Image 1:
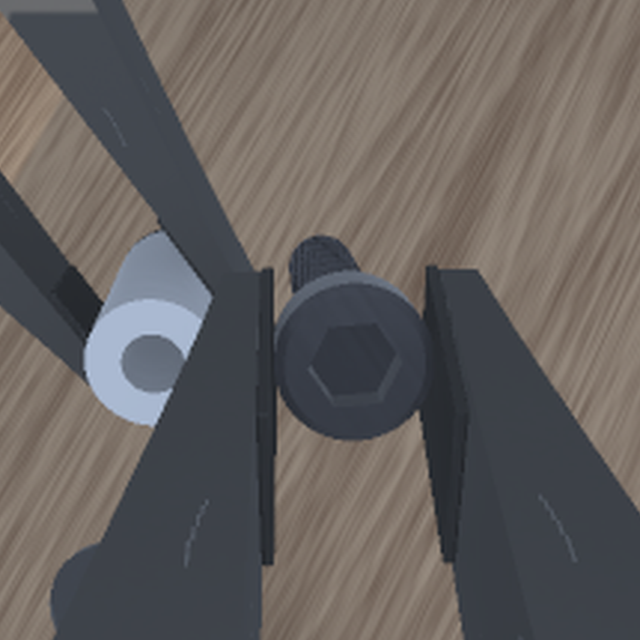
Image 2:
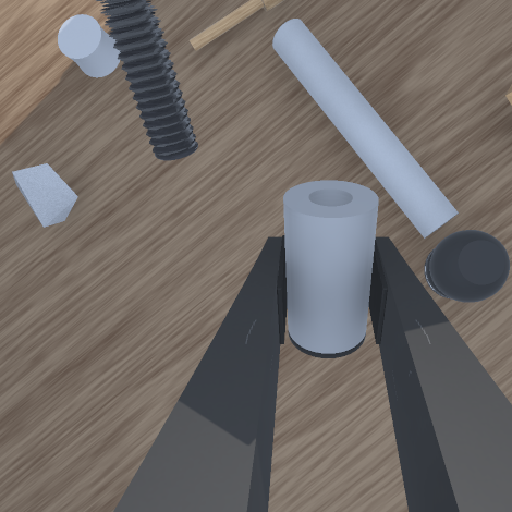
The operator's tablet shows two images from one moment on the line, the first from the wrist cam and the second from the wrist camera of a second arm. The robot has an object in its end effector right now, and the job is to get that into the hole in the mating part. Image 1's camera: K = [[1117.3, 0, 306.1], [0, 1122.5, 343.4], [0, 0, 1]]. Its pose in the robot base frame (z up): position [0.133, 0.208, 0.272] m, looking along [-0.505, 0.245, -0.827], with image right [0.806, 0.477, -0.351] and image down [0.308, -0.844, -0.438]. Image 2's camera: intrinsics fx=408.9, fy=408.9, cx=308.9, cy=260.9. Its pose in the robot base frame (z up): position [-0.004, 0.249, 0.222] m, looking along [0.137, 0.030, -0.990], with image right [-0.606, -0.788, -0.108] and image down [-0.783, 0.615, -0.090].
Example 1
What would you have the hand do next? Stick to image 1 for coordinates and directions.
Swing the object's tail end 10 degrees away from the camera, pivoting on its tip. Shift the object 24 mm left and 25 mm away from the camera. Then push it straight in.
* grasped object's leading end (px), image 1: (320, 266)
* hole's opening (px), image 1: (153, 364)
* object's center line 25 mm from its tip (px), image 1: (330, 294)
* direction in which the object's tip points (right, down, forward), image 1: [-0.04, -0.21, 0.98]
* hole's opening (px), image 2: (330, 197)
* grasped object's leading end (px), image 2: (177, 151)
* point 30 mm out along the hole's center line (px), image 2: (334, 58)
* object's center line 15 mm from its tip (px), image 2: (153, 81)
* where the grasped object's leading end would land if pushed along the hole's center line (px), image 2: (185, 199)
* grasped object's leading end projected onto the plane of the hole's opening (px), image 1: (319, 244)

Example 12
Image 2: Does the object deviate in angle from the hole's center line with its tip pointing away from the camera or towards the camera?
away

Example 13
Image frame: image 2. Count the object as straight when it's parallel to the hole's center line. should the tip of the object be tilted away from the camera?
no
